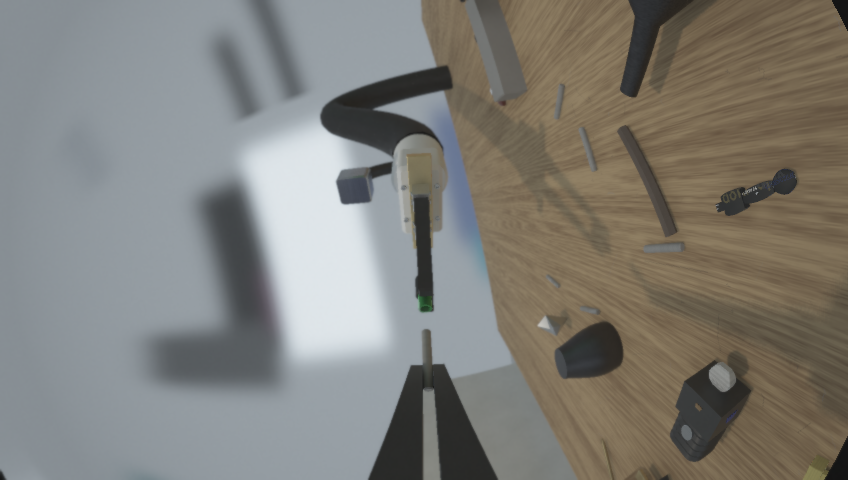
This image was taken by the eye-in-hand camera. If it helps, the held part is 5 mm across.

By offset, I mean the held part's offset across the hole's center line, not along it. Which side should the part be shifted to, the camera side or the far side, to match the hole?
The far side, 7.0 mm.
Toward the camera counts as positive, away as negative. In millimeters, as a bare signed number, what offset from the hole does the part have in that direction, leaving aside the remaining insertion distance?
7.0
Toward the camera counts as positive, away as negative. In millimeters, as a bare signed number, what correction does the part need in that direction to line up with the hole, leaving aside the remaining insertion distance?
-7.0
